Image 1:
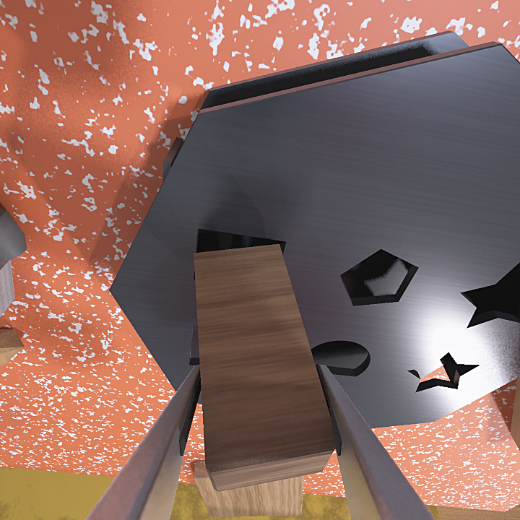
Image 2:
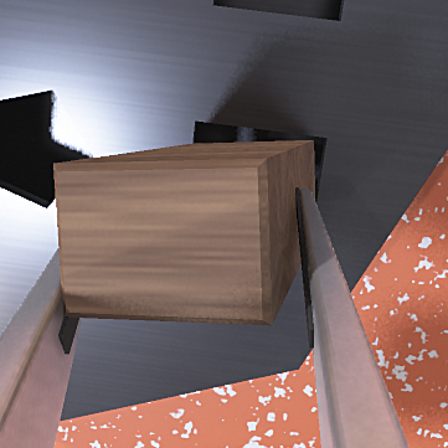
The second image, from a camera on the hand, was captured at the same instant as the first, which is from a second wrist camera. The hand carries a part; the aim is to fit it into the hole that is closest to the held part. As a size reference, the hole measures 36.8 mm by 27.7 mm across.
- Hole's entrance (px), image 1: x=238, y=261
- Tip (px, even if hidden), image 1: x=237, y=267
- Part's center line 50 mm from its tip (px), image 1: x=256, y=379
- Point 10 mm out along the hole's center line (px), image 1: x=236, y=276
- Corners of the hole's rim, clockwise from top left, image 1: x=197, y=228, x=286, y=241, x=273, y=289, x=193, y=279
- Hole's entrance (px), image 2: x=254, y=177
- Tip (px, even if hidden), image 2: x=253, y=186
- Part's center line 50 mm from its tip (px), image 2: x=204, y=215
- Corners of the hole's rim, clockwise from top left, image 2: x=195, y=120, x=327, y=137, x=311, y=232, x=184, y=215
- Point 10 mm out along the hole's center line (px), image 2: x=253, y=186
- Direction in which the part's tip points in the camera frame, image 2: [0.23, -0.10, 0.97]
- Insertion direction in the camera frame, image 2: [0.05, -0.24, 0.97]
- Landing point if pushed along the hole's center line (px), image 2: x=253, y=181
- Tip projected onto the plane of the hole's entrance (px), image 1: x=238, y=259
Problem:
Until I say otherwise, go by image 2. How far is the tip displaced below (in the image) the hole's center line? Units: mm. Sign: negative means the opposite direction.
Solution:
1
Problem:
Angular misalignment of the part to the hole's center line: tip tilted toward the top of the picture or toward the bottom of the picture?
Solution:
Down
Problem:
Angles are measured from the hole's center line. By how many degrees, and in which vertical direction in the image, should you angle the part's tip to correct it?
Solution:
8° up
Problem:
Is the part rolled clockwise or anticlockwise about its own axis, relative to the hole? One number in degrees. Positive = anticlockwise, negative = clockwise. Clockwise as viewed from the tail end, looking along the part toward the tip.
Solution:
10
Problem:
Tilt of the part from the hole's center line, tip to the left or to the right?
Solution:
Right
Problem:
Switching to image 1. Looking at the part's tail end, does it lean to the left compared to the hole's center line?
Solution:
No
